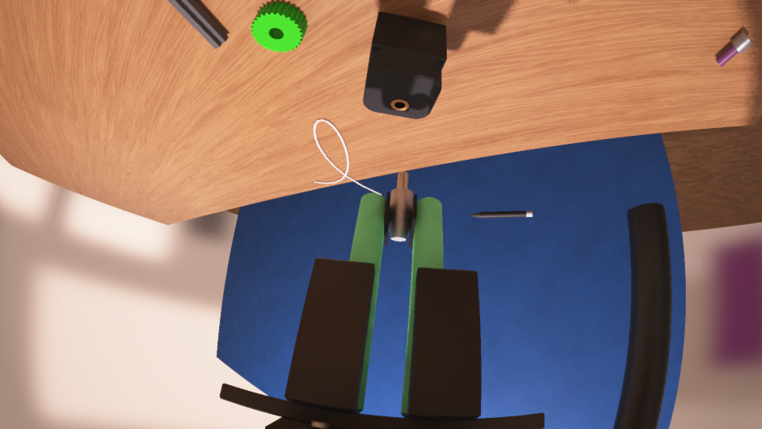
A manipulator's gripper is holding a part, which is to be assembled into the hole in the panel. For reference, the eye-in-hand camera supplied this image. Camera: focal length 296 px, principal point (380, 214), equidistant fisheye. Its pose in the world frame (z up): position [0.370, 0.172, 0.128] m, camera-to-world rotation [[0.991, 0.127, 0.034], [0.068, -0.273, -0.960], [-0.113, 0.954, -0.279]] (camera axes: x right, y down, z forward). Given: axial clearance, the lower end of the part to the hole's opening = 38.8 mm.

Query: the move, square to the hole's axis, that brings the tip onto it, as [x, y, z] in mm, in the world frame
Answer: [-5.8, 4.6, 0.0]

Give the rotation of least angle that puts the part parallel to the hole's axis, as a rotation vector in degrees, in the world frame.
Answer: [3, -1, 0]

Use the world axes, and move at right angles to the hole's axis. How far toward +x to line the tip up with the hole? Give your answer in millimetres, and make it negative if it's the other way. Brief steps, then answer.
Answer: Move to the right ≈ -5.4 mm, along [1.00, 0.08, 0.00]
Move away from the viewer ≈ -5.0 mm, along [0.08, -1.00, 0.00]
x: -5.4 × 1.0 + -5.0 × 0.08 = -5.8 mm
Answer: -5.8

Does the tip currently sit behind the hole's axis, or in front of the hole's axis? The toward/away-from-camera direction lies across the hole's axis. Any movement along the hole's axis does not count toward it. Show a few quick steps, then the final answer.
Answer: Tip at (403, 173), hole at (399, 105)
Gap along the axis ≈ 38.8 mm
Pushed straight in, it lands at (408, 111)
Its miss has a component of 5.3 px away from the viewer
Scale that way ≈ 1.06 px/mm
Offset = 5.3 / 1.06 = 5.0 mm
Answer: Behind

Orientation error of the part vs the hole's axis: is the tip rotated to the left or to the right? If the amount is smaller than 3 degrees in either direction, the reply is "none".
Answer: none

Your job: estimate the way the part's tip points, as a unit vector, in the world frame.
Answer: [-0.02, -0.06, -1.00]
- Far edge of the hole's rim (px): (399, 108)
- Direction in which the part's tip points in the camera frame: [0.09, -0.94, 0.33]
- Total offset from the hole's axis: 7.3 mm
